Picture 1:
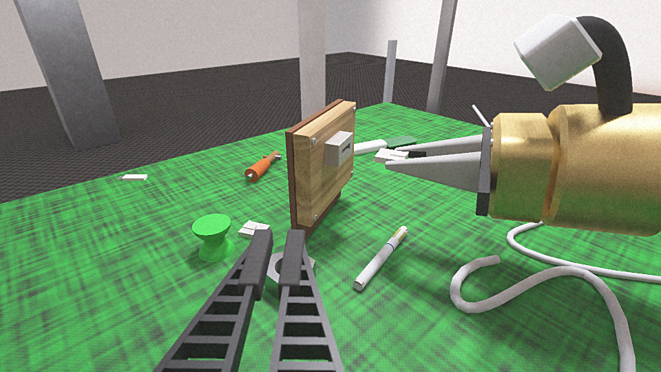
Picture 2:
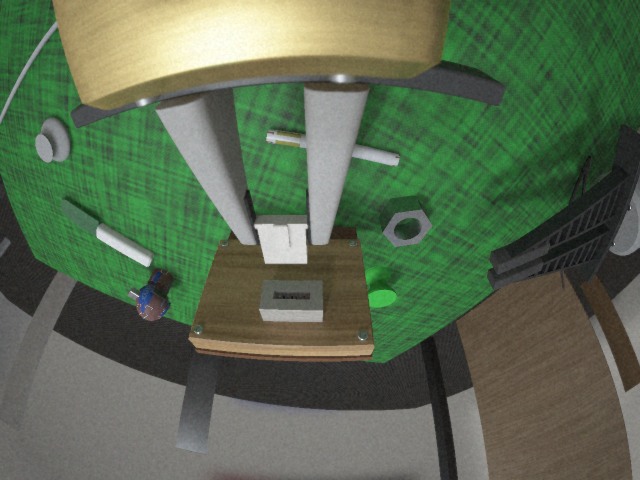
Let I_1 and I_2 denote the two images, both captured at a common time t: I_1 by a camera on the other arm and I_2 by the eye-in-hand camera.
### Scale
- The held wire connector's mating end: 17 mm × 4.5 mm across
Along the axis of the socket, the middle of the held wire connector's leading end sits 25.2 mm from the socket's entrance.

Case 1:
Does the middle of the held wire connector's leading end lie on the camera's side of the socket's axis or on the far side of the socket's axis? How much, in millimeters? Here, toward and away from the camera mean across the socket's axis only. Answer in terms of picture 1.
0.0 mm

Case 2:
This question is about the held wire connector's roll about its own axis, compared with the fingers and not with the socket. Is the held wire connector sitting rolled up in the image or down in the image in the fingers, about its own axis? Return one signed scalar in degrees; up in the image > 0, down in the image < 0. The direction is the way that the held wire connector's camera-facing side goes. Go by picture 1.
0
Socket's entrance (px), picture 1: [346, 149]
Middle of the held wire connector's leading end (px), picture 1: [377, 154]
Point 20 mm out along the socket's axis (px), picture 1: [370, 153]
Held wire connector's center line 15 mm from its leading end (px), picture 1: [397, 158]
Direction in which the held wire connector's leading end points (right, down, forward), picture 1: [-0.92, -0.20, 0.34]
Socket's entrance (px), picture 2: [291, 294]
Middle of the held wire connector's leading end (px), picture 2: [286, 259]
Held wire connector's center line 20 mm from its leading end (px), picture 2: [281, 222]
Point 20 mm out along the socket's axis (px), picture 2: [287, 268]
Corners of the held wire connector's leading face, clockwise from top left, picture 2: [266, 255], [307, 255], [307, 264], [265, 263]
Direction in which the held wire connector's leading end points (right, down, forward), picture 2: [0.00, 0.72, 0.69]
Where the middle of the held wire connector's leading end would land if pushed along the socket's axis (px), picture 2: [291, 294]
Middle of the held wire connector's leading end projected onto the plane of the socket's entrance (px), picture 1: [346, 149]
